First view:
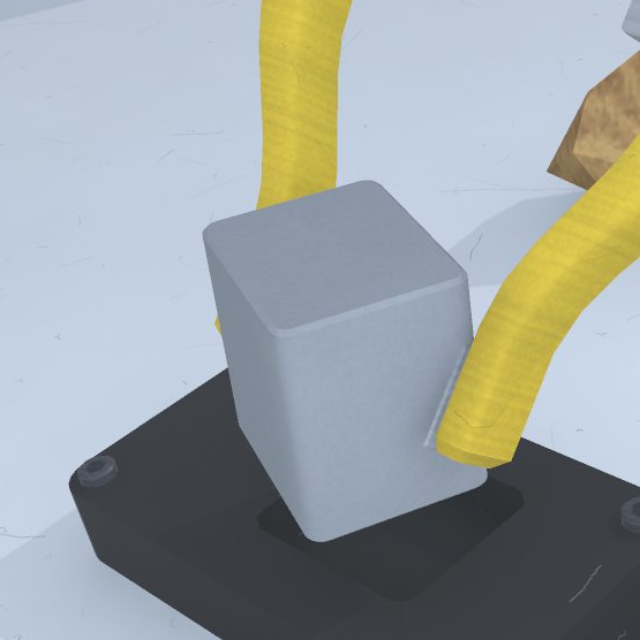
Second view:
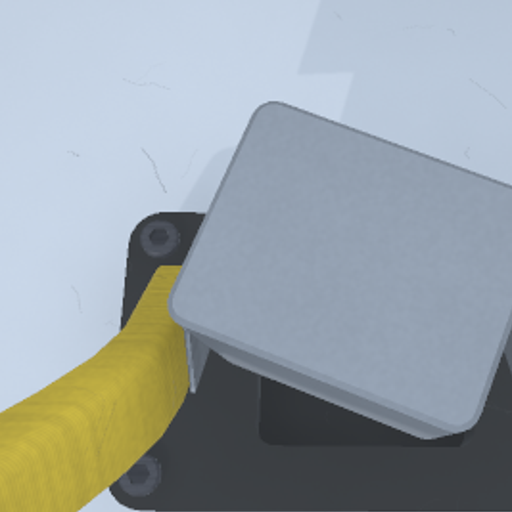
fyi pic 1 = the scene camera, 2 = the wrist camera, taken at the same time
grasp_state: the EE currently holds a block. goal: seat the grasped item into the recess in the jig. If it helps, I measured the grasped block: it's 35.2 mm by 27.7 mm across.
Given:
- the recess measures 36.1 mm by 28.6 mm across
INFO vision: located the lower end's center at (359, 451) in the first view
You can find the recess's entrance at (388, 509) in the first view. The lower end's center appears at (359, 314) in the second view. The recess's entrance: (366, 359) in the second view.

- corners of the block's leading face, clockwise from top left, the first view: (240, 422), (396, 371), (487, 484), (315, 545)
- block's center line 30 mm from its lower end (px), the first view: (333, 279)
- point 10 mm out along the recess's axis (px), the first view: (374, 459)
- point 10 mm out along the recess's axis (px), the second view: (371, 347)
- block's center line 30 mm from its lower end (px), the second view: (360, 267)
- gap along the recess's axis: 15.0 mm
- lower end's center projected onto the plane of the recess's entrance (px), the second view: (353, 337)
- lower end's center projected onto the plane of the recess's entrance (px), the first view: (380, 528)

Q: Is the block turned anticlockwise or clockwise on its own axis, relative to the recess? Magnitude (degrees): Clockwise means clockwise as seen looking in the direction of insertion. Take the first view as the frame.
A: clockwise, 21°

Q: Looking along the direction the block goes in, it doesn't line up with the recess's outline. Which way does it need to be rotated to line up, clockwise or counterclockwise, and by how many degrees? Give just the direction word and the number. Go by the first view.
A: counterclockwise 21

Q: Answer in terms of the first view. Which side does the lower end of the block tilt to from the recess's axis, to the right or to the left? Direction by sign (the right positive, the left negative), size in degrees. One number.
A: -6

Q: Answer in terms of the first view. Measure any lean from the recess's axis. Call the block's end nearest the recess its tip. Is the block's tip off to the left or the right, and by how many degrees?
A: The left, 6°

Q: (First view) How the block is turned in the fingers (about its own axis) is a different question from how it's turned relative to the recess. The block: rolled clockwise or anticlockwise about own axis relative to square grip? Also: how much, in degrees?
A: clockwise, 21°

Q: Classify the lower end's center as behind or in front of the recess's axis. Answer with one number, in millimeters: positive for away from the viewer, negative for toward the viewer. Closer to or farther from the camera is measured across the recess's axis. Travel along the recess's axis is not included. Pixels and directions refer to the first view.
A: -4.1

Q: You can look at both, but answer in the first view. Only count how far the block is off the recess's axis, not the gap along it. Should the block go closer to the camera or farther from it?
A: Farther
